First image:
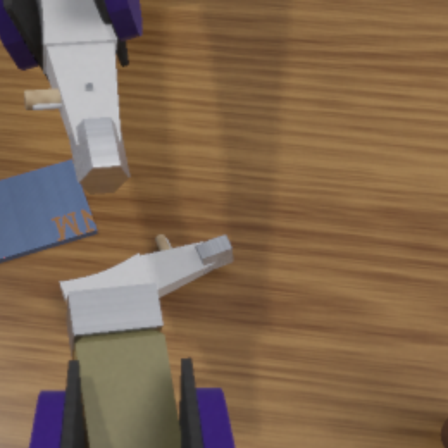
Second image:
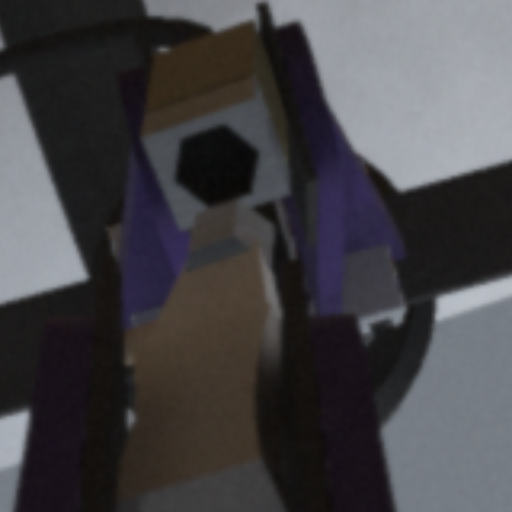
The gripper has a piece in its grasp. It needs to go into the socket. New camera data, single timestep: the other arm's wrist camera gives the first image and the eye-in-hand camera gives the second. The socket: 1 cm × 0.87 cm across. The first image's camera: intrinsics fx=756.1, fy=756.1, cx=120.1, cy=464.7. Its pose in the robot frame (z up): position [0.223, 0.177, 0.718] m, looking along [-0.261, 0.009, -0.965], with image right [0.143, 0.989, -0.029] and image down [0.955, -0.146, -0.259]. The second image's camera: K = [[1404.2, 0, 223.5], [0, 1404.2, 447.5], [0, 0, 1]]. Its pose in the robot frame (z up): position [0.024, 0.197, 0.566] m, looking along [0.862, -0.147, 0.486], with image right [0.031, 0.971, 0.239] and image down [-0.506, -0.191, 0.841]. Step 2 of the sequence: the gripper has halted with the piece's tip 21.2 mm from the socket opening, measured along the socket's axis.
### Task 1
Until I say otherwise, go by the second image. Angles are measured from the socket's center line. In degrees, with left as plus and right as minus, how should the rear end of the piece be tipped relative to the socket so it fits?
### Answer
-3°
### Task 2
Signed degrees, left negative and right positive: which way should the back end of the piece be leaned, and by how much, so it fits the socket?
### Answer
+3°
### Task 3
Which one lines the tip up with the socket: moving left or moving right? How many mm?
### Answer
left, 1.7 mm
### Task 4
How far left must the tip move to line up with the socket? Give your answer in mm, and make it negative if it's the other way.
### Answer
1.7
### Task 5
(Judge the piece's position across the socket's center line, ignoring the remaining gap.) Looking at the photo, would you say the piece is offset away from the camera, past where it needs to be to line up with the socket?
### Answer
No
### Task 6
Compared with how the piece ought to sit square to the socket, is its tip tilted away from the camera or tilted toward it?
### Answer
Away from the camera
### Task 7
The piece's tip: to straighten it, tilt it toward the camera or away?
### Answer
Toward, by 2°.
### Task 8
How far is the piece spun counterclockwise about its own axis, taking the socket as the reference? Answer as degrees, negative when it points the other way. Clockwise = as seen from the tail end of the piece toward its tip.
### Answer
2
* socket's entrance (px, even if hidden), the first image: (109, 303)
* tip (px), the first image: (104, 180)
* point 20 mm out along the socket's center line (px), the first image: (91, 183)
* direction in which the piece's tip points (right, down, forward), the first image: [0.18, 0.96, -0.23]
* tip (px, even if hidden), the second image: (231, 238)
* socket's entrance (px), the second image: (216, 166)
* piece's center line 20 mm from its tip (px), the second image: (218, 339)
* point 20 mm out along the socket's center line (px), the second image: (213, 251)
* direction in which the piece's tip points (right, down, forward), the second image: [0.06, -0.54, 0.84]
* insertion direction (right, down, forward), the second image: [0.01, -0.57, 0.82]
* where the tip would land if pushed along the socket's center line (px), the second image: (233, 149)
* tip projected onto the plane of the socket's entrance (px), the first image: (123, 304)
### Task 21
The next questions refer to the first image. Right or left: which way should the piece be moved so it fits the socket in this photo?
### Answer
left
